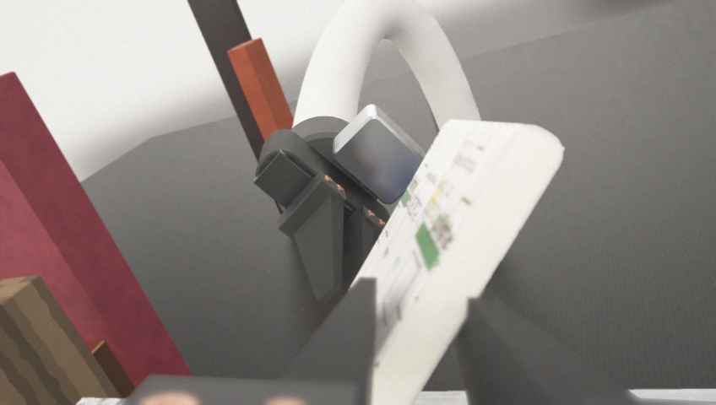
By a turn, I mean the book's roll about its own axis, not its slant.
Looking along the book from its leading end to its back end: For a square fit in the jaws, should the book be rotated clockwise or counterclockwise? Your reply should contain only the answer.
Clockwise

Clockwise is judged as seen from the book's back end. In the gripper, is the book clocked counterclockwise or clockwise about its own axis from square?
Clockwise

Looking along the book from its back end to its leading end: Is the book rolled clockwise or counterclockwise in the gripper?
Clockwise

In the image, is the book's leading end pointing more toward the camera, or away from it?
Away
